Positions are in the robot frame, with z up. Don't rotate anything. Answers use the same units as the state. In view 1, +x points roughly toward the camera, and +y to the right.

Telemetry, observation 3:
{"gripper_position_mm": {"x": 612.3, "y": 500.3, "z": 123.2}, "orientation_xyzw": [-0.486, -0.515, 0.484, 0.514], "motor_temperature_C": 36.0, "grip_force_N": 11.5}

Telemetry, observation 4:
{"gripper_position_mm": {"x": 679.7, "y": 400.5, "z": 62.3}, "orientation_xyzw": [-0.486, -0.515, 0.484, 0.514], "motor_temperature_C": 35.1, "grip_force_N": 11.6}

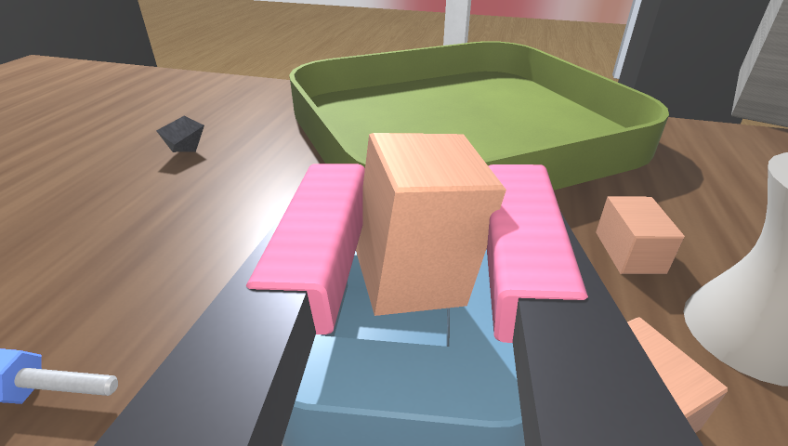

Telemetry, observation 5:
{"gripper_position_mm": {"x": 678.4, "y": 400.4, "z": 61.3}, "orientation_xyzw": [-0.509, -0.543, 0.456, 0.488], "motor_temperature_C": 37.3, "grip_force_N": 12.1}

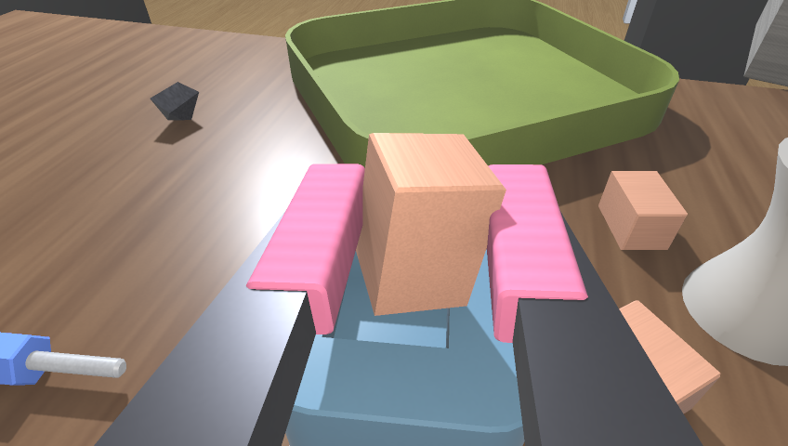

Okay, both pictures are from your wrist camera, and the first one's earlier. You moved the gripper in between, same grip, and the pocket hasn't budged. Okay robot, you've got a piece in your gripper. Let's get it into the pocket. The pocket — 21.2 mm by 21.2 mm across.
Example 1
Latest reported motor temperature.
37.3 C

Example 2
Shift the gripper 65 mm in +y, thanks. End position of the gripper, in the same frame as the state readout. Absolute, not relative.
{"x": 678.4, "y": 465.4, "z": 61.3}

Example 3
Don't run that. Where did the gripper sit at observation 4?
{"x": 679.7, "y": 400.5, "z": 62.3}

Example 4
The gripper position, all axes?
{"x": 678.4, "y": 400.4, "z": 61.3}
